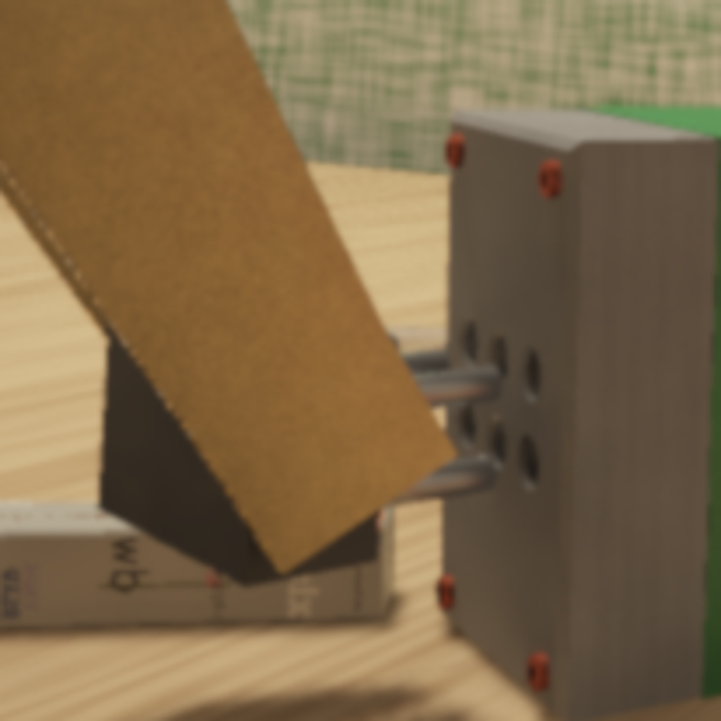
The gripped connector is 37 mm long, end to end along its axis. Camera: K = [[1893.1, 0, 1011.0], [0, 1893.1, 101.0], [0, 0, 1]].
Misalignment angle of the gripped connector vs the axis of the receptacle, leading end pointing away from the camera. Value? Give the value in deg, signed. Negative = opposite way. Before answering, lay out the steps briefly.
If it were straight, the gripped connector would be seen about 72° from end-on
It's seen about 57° from end-on
Its tail end leans 72 - 57 = 15° towards the camera, so its leading end points away from the camera
So: 15
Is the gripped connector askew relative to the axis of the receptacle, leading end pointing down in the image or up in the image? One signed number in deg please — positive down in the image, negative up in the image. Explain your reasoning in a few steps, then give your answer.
Leading end at (436, 409)
30 mm back along its center line: (224, 438)
If it were straight, that would be at (201, 432)
The difference has a component of 7.8 px down in the image
At about 8.09 px/mm, that's 7.8 / 8.09 = 1.0 mm
Its tail end leans asin(1.0 / 30) = 2° that way, so its leading end points up in the image
So: -2
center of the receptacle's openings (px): (497, 399)
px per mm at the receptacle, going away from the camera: 2.6
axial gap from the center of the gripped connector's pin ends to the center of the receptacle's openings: 8.8 mm
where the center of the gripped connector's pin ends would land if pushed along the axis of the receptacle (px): (500, 402)
